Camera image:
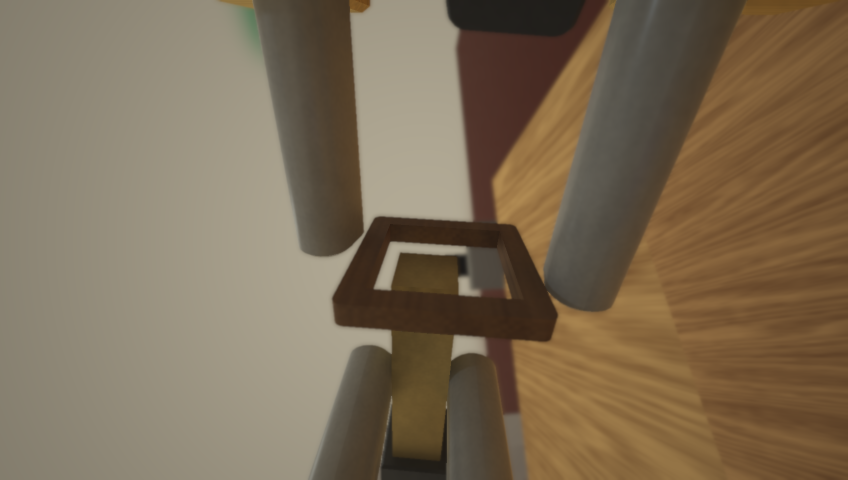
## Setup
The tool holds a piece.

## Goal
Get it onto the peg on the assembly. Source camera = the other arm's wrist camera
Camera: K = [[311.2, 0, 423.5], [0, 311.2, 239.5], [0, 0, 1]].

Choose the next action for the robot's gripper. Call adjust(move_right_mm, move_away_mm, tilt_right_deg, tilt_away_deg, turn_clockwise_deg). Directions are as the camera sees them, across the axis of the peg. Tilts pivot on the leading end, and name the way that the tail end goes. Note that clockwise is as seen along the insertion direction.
adjust(-3.0, 1.6, 0, 0, 0)

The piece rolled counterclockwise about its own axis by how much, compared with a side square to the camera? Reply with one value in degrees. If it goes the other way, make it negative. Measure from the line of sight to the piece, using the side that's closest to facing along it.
1.8

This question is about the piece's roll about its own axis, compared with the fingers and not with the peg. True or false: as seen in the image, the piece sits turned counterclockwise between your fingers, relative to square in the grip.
True

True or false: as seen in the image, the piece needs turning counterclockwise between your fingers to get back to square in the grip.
False
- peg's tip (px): (426, 269)
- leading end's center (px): (442, 274)
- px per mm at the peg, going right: 5.3
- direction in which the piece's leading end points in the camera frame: [-0.04, 0.89, 0.45]
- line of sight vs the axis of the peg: 57.5°
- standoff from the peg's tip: 0.2 mm
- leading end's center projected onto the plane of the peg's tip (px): (442, 275)
